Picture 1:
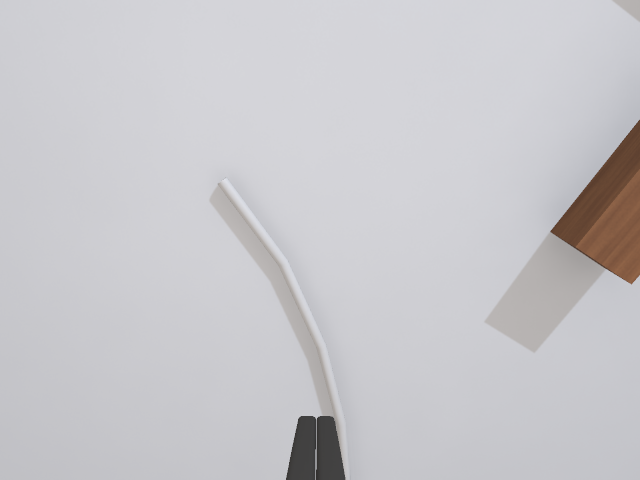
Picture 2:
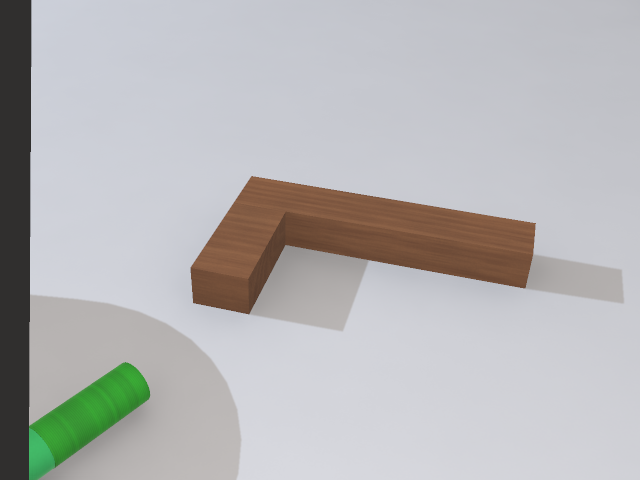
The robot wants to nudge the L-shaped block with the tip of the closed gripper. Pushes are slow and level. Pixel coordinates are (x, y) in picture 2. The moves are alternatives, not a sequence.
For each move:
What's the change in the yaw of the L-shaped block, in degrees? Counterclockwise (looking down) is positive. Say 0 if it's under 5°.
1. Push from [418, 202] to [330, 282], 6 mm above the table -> -32
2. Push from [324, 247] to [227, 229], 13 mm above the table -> -9
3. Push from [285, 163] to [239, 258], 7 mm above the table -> 35
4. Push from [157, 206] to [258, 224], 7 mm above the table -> 0
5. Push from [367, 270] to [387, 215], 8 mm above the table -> 26
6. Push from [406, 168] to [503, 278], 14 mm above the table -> -26
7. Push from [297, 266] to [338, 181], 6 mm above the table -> -39
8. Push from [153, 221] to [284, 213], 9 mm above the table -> -9
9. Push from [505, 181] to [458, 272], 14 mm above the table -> -30
